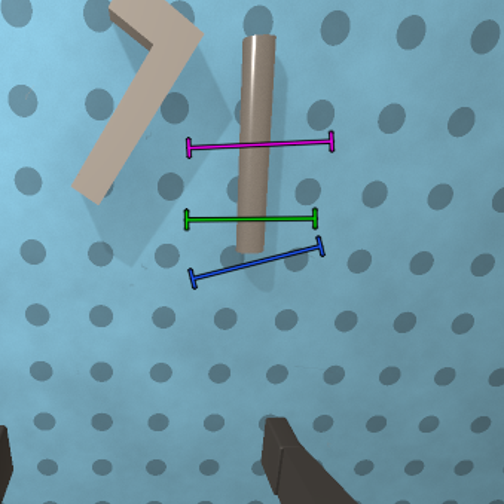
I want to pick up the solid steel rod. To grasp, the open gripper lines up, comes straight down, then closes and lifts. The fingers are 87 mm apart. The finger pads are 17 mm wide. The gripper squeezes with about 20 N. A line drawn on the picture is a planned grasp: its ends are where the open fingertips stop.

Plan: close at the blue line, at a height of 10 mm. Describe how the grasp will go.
A finger catches its edge, and pushes it aside.
